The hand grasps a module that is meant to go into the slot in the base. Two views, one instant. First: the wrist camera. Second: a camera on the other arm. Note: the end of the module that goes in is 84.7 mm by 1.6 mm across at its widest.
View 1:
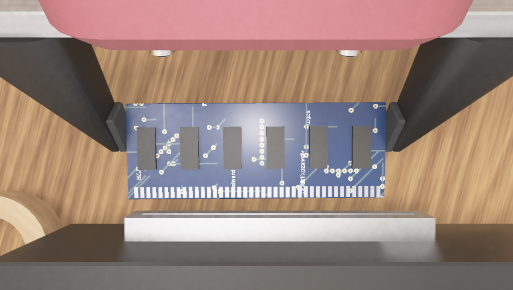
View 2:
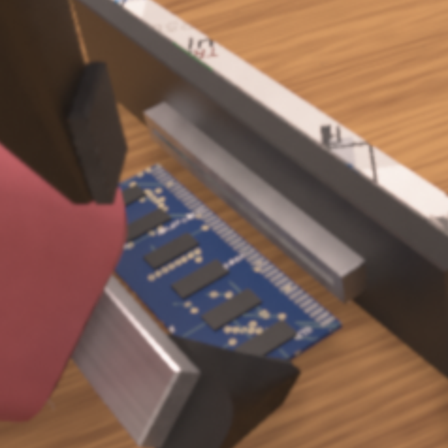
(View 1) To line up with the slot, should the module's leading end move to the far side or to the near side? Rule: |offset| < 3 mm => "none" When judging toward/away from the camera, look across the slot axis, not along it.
near side
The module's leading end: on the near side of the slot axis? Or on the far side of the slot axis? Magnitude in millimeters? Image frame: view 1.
far side, 7 mm
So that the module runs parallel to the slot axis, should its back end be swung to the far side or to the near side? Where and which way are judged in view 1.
far side
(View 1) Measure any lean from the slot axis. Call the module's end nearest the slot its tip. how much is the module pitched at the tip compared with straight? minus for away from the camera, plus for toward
-2°
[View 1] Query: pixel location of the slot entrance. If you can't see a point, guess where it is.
(278,214)
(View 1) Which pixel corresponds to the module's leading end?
(256,198)
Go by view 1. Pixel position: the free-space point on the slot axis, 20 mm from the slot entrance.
(278,150)
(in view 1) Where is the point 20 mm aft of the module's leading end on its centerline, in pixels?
(255,138)
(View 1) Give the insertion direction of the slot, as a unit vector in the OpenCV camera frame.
[0.00, 1.00, 0.02]
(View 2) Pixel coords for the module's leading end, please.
(239,236)
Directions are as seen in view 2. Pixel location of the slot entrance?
(232,197)
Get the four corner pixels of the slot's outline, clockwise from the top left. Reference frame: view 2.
(154,129), (329,276), (330,282), (156,135)
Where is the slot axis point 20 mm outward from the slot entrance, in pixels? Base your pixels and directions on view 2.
(167,234)
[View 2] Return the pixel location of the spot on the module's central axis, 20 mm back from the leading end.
(175,273)
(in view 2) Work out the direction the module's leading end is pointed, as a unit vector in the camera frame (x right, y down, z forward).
[0.75, -0.44, 0.49]
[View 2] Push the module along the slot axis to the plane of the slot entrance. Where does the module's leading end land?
(251,229)
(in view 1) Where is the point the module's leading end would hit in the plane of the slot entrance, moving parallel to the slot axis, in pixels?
(256,209)
